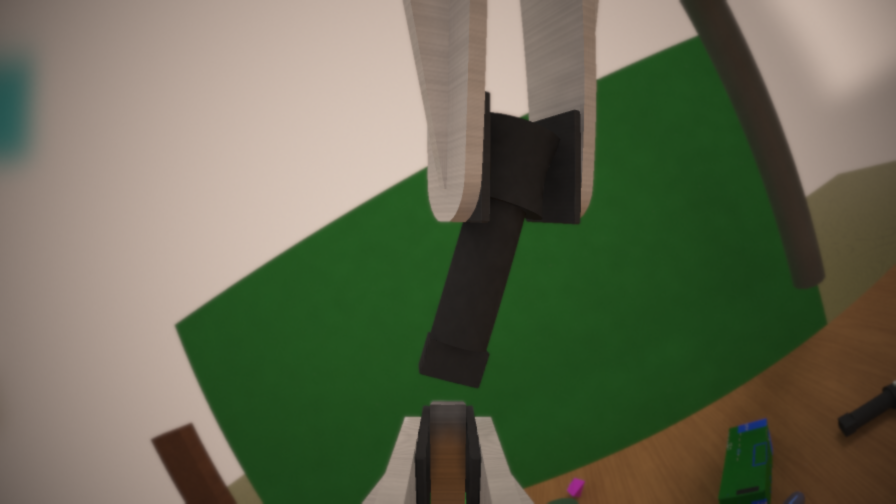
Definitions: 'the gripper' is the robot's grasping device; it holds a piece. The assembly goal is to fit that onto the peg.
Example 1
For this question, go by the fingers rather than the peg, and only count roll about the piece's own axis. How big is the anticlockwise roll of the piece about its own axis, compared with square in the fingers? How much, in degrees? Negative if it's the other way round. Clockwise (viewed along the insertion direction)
-20
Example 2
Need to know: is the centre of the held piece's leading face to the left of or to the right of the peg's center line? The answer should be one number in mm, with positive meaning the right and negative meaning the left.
-0.1
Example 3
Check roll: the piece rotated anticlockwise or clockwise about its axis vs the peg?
Anticlockwise
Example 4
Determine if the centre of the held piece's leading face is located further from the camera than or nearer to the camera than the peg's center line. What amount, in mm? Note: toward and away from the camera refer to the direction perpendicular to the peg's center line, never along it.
Further, 3.4 mm
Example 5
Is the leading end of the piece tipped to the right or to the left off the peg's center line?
Left
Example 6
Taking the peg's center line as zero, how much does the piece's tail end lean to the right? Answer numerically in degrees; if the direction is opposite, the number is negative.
16
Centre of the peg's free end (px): x=448, y=400
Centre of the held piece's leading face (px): x=447, y=376
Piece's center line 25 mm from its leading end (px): x=474, y=289
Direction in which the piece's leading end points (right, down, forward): [-0.28, 0.96, -0.05]
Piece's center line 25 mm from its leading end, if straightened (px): x=447, y=285
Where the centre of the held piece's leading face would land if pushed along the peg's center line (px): x=447, y=396
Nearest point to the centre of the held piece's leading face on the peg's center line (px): x=448, y=380
